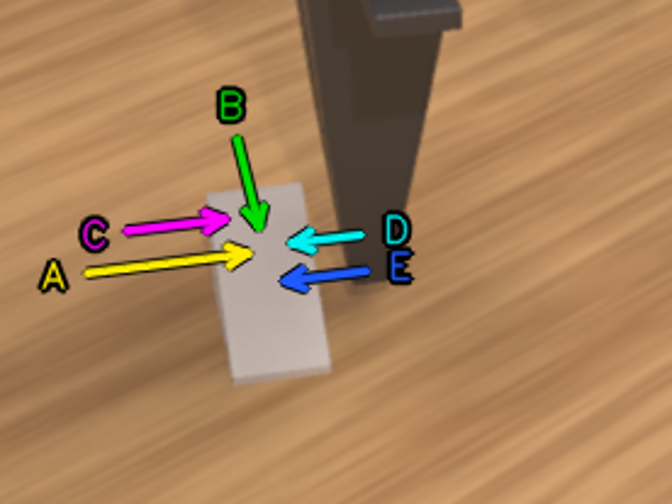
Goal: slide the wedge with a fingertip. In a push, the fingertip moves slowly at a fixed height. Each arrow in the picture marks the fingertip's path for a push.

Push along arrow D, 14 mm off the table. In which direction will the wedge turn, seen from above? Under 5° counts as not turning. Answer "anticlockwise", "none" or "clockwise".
anticlockwise
